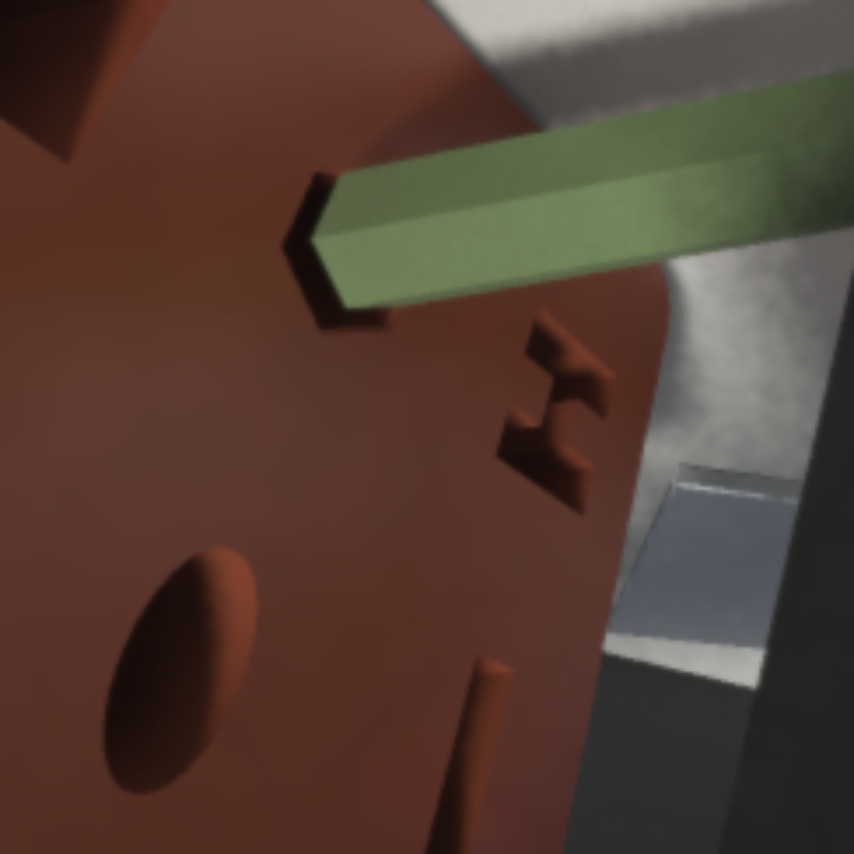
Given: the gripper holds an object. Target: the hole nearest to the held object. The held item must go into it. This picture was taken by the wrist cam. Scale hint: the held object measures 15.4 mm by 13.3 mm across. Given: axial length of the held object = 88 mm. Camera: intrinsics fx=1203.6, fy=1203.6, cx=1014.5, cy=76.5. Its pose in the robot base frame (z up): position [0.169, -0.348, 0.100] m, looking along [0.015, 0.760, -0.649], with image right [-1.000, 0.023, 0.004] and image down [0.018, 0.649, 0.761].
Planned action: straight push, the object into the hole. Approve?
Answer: Yes. It's lined up and straight, so guide it straight in.
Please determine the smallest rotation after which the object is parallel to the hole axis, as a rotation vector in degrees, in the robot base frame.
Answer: [0, 0, -2]
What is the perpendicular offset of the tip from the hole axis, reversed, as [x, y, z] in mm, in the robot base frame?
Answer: [-0.1, 0.3, 0.5]
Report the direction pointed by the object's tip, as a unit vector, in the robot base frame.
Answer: [0.96, 0.27, 0.00]
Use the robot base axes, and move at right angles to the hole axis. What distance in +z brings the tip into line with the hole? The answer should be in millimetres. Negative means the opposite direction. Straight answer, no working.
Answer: 0.5
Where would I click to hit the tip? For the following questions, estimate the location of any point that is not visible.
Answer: [373, 240]
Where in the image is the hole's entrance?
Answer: [356, 249]
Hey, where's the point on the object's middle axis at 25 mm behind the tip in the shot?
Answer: [589, 199]
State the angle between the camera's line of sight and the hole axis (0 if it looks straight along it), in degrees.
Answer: 50°
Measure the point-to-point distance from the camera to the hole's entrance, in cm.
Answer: 14.1 cm
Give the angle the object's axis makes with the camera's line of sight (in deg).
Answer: 49°
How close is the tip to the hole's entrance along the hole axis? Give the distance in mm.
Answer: 2.0 mm
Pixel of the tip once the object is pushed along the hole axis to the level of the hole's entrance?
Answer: [355, 243]
